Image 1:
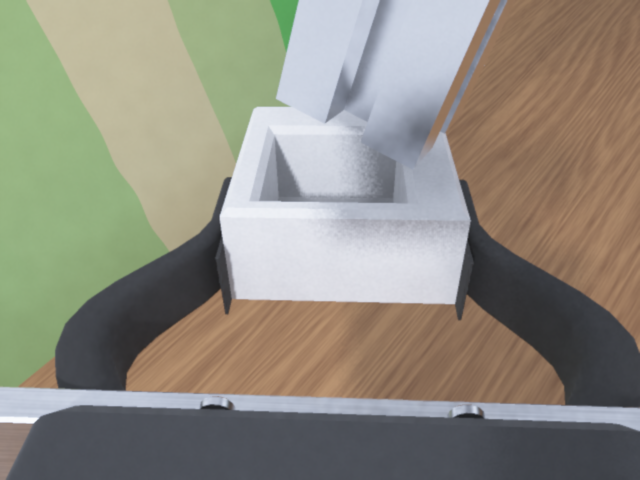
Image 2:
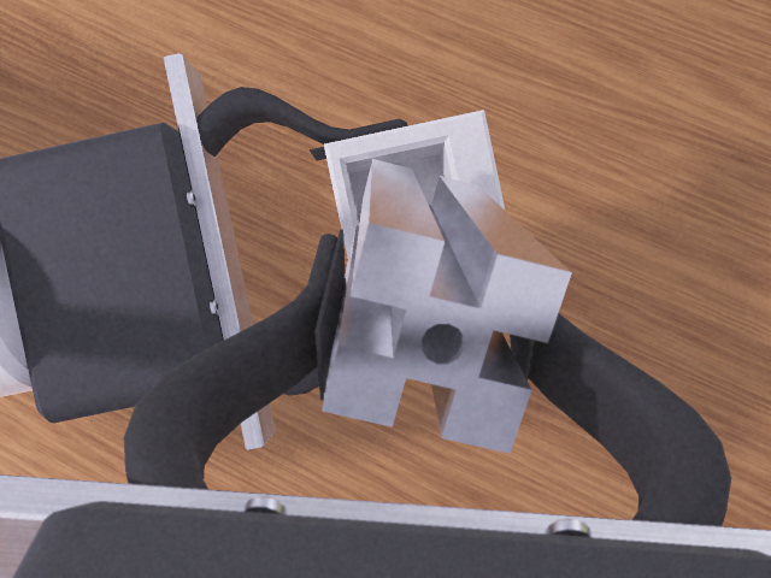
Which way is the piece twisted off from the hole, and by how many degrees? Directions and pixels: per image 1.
Clockwise, 26°

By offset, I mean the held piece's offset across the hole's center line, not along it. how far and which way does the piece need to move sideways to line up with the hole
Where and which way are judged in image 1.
8.1 mm left

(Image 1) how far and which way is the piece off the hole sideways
8.1 mm right

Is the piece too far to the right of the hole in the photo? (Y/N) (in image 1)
Y

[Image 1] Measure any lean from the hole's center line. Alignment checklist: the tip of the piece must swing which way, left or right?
right

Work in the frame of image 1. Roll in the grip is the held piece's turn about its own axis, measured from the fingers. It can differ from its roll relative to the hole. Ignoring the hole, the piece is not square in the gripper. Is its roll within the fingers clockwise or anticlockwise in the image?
Clockwise

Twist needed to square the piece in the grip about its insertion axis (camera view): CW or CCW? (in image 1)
CCW

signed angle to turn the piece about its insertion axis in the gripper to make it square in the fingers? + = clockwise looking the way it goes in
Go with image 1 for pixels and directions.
-12°

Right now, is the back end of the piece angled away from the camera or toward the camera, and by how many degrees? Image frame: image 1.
Toward the camera, 2 degrees

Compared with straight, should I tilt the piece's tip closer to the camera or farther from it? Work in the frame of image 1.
Closer to the camera.
